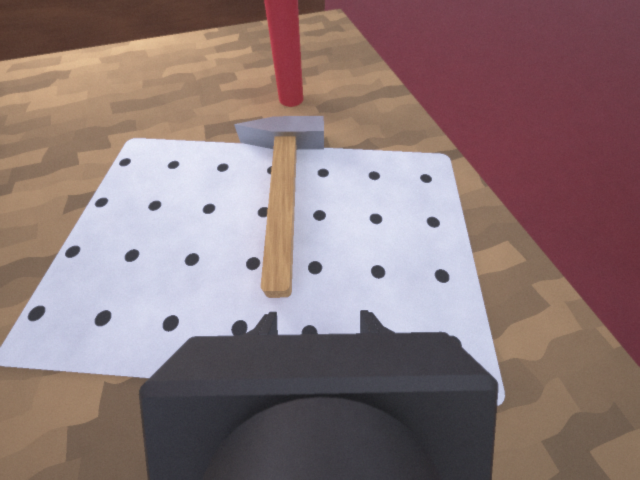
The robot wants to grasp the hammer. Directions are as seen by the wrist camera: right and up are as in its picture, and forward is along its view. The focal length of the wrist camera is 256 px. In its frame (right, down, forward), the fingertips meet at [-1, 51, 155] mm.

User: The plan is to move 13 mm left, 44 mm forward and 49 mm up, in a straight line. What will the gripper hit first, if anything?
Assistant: Nothing

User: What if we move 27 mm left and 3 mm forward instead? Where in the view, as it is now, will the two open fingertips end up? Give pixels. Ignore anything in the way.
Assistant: [234, 322] and [314, 321]
